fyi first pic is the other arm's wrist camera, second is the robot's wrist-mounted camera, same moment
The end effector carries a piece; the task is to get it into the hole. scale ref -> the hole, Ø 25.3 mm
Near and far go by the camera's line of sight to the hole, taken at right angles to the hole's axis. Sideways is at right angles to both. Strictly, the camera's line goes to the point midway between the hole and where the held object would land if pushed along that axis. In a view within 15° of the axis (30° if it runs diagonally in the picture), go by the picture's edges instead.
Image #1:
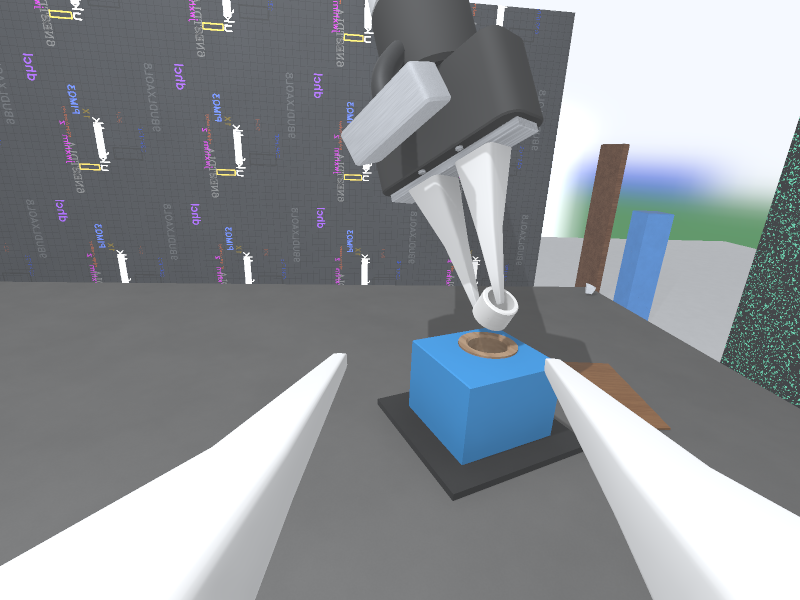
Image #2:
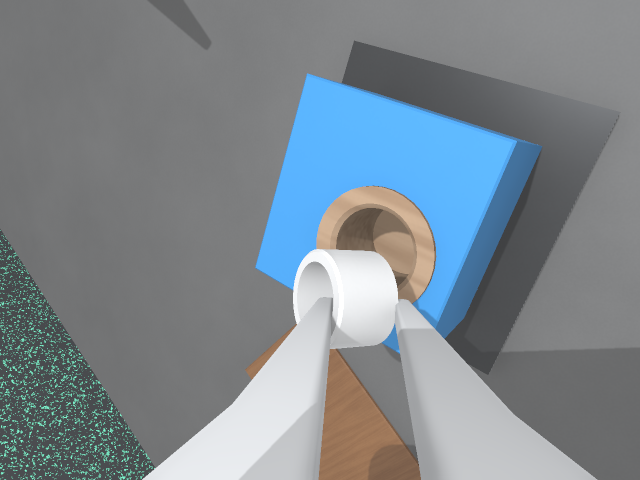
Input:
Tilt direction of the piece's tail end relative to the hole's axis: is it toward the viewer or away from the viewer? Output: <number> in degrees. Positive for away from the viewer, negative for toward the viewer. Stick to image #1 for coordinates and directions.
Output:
-22
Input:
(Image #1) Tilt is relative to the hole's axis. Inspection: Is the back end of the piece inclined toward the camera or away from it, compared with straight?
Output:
The back end is inclined 22° toward the camera.
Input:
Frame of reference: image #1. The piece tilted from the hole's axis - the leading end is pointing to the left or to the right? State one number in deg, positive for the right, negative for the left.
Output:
-21
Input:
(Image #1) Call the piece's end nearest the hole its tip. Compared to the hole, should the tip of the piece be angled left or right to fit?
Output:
Right.
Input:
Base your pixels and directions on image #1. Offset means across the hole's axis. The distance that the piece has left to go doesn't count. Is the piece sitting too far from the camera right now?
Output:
Yes
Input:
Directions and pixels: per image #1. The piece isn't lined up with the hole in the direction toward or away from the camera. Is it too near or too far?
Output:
Too far
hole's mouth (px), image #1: [487, 343]
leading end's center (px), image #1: [489, 316]
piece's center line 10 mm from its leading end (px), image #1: [496, 306]
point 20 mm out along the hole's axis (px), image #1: [491, 314]
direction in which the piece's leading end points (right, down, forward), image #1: [-0.30, 0.67, 0.68]
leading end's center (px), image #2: [368, 297]
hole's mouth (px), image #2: [371, 251]
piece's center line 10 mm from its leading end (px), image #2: [335, 298]
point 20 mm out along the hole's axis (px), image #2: [337, 264]
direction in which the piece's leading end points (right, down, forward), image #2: [0.87, 0.04, 0.49]
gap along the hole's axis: 15 mm
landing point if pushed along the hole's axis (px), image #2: [390, 285]
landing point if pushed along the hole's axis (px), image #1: [487, 336]
